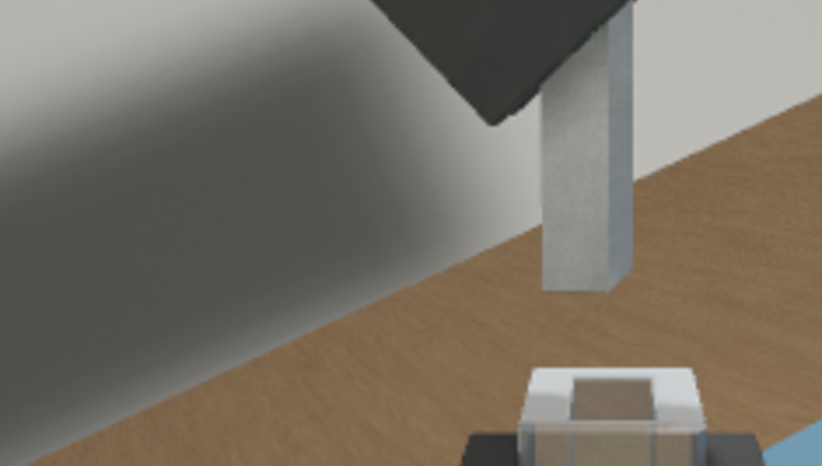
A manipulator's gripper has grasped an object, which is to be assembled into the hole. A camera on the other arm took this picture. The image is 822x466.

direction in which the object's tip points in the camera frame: [0.00, 0.99, 0.16]
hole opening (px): [612, 396]
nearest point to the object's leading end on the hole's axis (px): [612, 279]
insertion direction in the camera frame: [0.00, 0.99, 0.16]
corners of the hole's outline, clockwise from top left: [573, 377], [651, 377], [656, 419], [568, 419]
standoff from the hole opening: 11.7 mm
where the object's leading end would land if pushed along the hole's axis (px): [589, 396]

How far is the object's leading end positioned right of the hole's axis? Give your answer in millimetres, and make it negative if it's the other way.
-2.2

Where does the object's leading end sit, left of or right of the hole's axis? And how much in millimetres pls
left, 2.2 mm
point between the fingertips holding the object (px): [600, 31]
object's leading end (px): [589, 279]
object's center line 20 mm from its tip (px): [589, 72]

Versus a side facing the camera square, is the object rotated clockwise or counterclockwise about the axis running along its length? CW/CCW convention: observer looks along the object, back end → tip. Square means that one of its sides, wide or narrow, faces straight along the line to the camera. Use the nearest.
clockwise
